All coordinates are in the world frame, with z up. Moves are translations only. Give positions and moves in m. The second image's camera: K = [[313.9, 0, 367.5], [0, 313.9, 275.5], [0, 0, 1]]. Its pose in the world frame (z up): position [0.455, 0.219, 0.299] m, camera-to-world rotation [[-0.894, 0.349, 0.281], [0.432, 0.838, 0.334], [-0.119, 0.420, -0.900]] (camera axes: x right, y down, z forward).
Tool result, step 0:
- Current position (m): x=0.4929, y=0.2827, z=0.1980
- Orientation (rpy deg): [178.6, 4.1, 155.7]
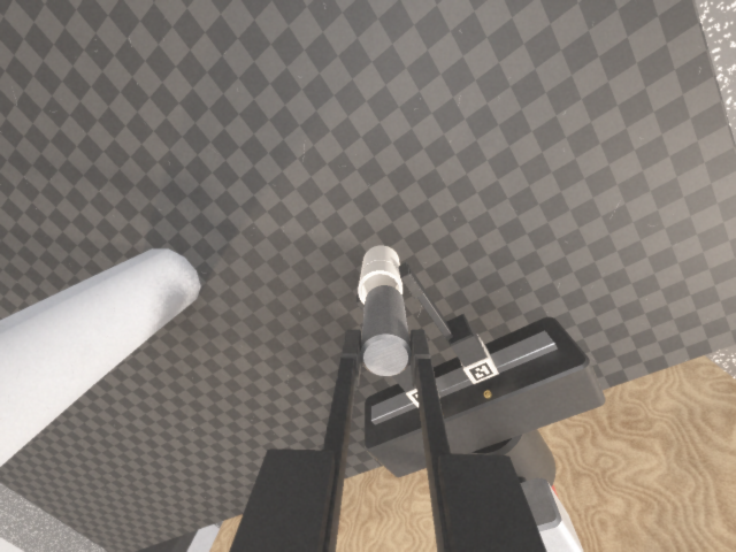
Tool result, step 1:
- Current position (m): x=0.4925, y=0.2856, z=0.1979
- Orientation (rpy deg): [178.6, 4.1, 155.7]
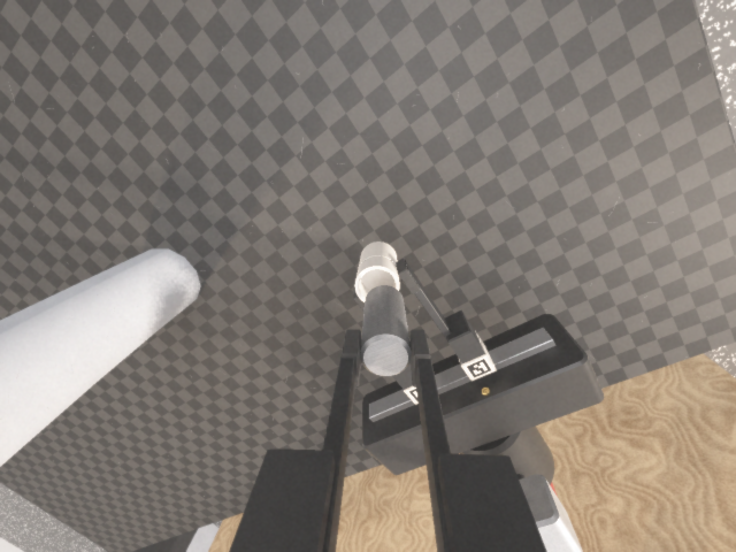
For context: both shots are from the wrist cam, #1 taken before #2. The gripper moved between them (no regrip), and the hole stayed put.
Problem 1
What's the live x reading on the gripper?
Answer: 0.4925
